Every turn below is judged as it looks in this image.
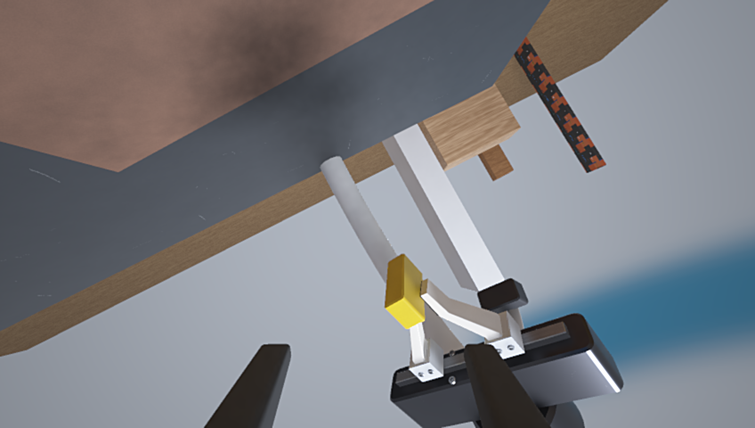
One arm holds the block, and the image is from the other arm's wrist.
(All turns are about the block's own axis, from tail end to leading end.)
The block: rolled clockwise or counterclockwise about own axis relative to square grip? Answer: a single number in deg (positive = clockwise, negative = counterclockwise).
-8
